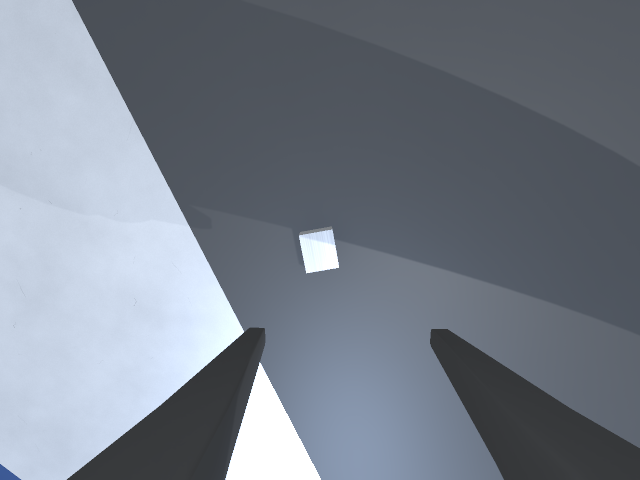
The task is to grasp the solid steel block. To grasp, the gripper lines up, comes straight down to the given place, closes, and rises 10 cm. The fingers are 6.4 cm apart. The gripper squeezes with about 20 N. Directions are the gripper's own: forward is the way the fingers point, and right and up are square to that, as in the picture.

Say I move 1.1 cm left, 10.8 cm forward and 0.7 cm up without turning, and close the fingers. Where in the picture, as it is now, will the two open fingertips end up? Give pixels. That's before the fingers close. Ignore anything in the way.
(276, 252) and (365, 252)

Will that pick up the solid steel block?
Yes.

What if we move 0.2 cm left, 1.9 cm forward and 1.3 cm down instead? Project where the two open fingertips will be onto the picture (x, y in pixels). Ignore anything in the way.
(269, 341) and (409, 342)

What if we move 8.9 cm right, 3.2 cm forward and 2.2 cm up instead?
(465, 259) and (601, 260)

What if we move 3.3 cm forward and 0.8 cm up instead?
(276, 286) and (408, 287)
